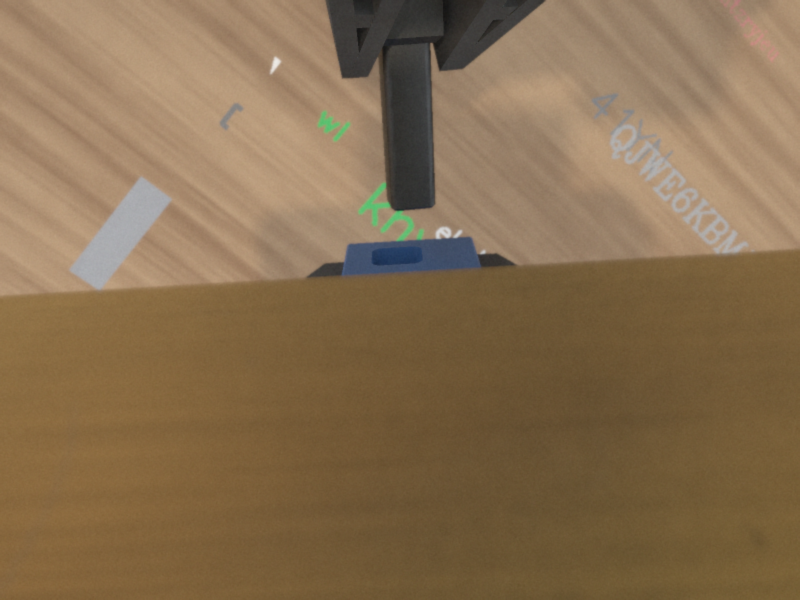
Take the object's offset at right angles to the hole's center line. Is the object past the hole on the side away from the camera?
Yes

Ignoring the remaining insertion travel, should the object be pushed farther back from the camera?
No.

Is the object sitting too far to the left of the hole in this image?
No

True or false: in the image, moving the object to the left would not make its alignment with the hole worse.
True
